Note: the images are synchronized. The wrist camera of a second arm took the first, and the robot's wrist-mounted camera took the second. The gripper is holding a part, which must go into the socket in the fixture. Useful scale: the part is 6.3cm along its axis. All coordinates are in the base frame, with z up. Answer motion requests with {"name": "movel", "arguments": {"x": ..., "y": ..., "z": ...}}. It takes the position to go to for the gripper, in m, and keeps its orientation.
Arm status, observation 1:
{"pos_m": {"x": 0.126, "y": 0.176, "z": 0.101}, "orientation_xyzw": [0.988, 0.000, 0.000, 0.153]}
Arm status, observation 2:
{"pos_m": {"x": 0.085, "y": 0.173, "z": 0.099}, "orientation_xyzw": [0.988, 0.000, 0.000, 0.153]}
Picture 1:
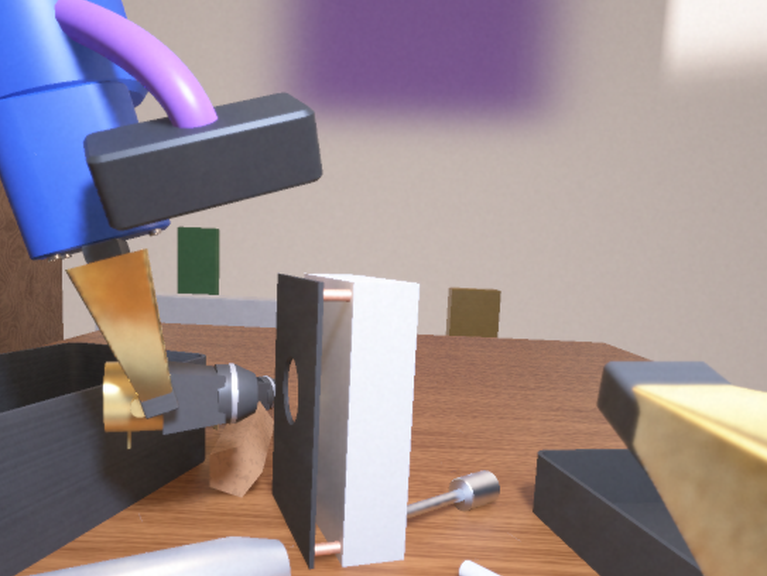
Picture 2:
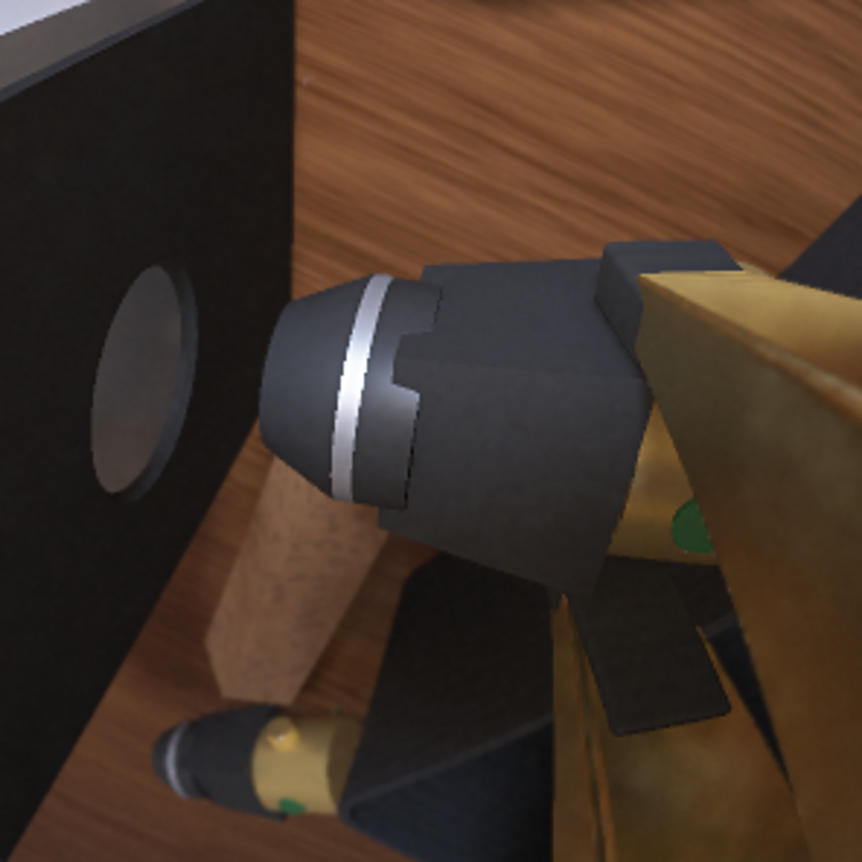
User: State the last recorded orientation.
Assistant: [0.988, 0.000, 0.000, 0.153]
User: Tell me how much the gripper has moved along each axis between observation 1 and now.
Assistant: {"x": -0.041, "y": -0.003, "z": -0.002}
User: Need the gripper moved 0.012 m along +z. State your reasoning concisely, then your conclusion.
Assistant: Now at {"x": 0.085, "y": 0.173, "z": 0.099}
Move by {"x": 0.000, "y": 0.000, "z": 0.012}
x: 0.085 + 0.000 = 0.085
y: 0.173 + 0.000 = 0.173
z: 0.099 + 0.012 = 0.111
=> {"name": "movel", "arguments": {"x": 0.085, "y": 0.173, "z": 0.111}}
